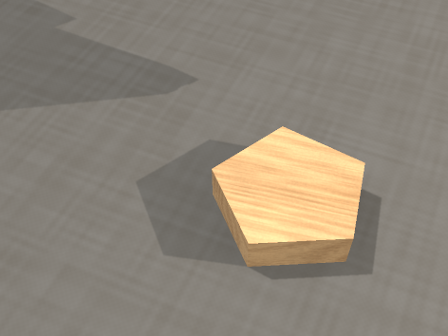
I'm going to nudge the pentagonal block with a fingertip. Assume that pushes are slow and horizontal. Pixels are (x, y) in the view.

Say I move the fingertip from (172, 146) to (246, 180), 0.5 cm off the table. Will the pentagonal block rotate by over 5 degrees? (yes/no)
no
